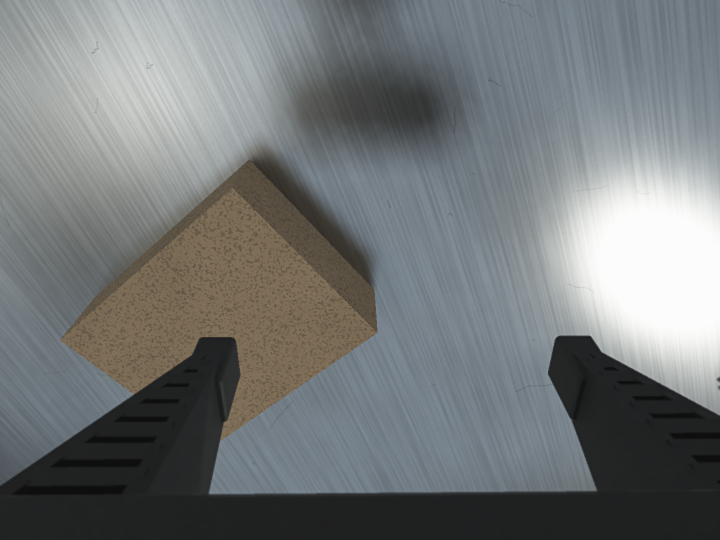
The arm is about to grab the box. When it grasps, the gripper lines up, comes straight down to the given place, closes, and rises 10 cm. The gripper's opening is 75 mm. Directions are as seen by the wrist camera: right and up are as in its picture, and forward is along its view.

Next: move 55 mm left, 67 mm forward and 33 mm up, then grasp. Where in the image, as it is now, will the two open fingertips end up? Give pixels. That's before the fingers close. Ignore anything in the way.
(127, 235) and (334, 235)

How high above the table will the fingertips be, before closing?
37 mm

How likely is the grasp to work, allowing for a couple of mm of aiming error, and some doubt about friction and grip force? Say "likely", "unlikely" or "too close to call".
unlikely
